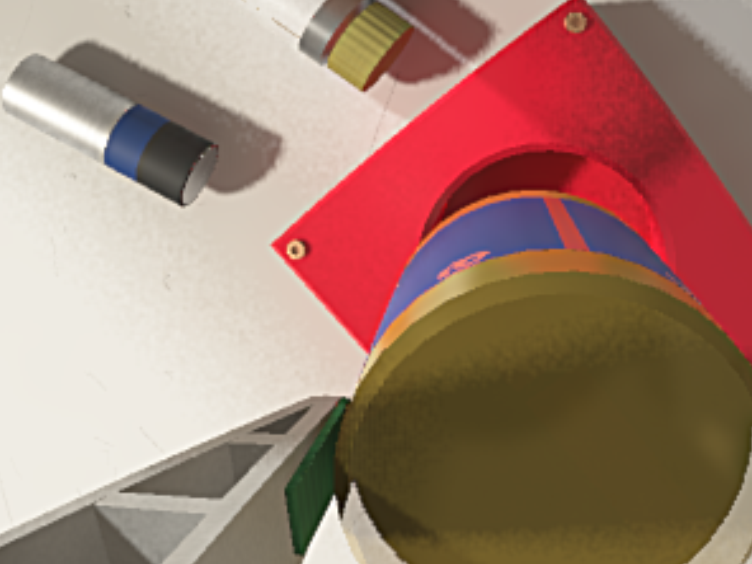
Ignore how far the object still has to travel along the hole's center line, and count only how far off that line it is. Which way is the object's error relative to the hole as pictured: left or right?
Left

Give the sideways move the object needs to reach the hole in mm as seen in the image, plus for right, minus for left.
+3.1 mm

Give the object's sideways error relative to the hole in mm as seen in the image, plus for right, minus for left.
-3.1 mm

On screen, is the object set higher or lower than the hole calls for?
lower

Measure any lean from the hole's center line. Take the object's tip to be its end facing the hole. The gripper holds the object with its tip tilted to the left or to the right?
The tip is tilted to the left.
